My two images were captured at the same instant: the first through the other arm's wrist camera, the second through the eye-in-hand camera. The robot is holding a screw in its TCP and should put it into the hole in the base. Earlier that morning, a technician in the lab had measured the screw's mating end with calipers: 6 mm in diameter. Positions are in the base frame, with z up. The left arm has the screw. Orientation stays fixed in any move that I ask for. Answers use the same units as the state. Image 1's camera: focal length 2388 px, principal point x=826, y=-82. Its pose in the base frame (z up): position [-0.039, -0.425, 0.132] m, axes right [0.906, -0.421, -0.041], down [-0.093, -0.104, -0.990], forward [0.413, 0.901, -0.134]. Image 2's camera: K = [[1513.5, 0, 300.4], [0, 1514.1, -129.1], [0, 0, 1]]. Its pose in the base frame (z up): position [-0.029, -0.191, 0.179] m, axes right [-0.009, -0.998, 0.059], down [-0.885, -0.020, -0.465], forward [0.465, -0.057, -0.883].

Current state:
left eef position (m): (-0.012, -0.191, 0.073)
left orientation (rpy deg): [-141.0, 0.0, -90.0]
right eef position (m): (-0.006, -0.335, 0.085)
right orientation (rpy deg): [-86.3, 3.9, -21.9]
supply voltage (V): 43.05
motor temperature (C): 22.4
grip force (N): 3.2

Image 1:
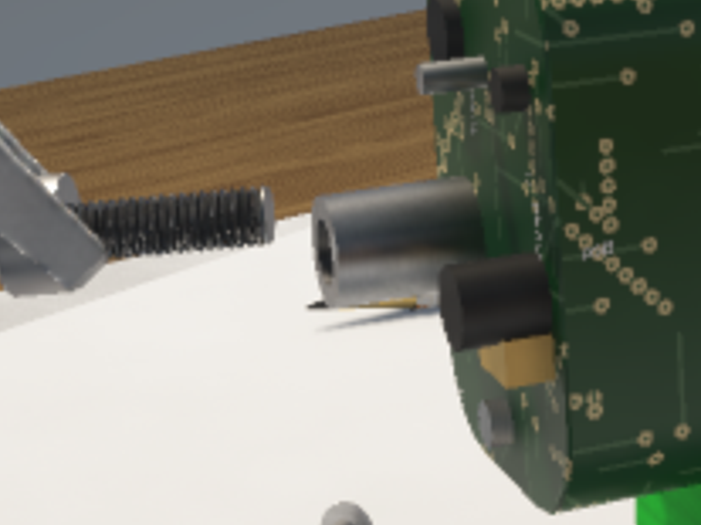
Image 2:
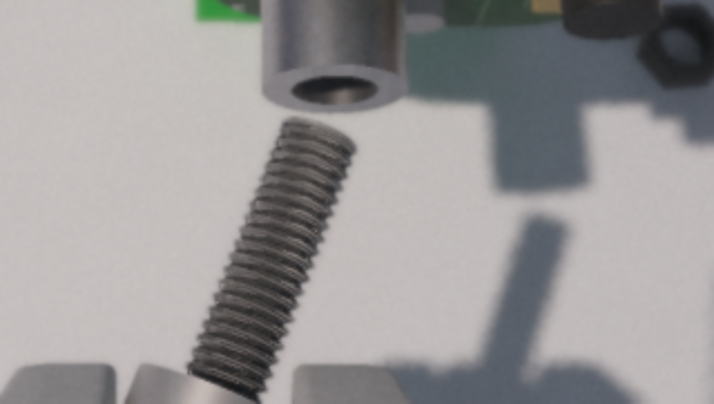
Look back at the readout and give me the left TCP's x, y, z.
(-0.012, -0.191, 0.073)
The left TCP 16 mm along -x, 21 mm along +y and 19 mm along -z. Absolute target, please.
(-0.028, -0.170, 0.054)
